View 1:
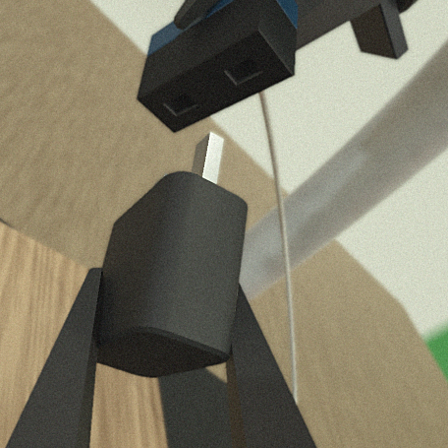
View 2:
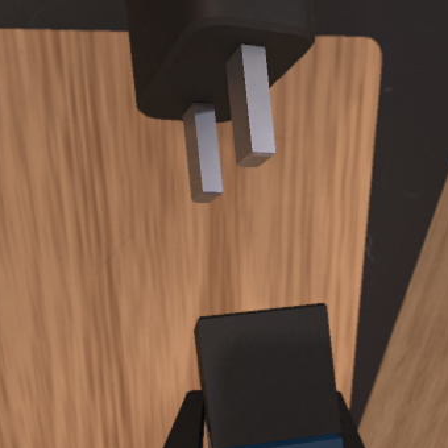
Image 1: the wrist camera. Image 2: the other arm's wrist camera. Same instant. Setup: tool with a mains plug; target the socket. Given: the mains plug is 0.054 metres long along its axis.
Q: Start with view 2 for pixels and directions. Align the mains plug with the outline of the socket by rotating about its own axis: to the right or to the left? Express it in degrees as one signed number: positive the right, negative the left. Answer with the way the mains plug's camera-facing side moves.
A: -19
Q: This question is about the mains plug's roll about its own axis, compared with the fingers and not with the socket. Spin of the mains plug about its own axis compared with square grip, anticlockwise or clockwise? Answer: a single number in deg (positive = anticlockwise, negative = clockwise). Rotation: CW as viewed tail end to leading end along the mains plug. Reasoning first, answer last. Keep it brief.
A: Across its leading end, its midline runs from (218, 182) to (240, 182)
Square in the fingers, that would run from (222, 180) to (236, 184)
So it's rolled about 30° clockwise
Answer: -30
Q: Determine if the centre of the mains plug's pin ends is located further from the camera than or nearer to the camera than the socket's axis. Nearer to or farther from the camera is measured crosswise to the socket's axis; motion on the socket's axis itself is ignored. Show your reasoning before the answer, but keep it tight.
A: View 2: leading end at (229, 182), socket at (247, 317)
View 1: leading end at (186, 161), socket at (210, 89)
Let g be the gap along the axis, d the offset away from view 2's camera, and s the offset to the right in view 2
s ≈ -0.4 mm
In view 2 it looks 23.6 mm out along the axis: 1.0 g - 0.04 d = 23.6
In view 1 it looks -3.4 mm across the axis (right is positive): -0.8 d - 0.6 s = -3.4
Solving: g = 23.8 mm, d = 4.5 mm
Answer: Further
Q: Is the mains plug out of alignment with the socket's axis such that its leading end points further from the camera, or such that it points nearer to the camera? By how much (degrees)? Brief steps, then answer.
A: Leading end at (229, 182)
20 mm back along its center line: (217, 65)
If it were straight, that would be at (215, 64)
The difference has a component of 1.2 px further from the camera
At about 2.53 px/mm, that's 1.2 / 2.53 = 0.5 mm
Its tail end leans asin(0.5 / 20) = 1° that way, so its leading end points nearer to the camera
Answer: Nearer, 1°
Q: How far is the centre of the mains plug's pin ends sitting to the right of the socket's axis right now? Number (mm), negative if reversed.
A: -0.4
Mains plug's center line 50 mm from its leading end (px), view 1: (150, 340)
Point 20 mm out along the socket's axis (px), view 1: (201, 144)
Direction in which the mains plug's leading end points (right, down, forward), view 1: [0.20, -0.87, 0.44]
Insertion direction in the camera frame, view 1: [0.17, -0.88, 0.45]
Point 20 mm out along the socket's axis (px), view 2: (233, 198)
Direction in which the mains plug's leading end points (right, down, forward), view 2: [0.10, 0.99, 0.04]
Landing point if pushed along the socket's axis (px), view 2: (245, 319)
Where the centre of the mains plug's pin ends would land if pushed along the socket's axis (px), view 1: (197, 95)
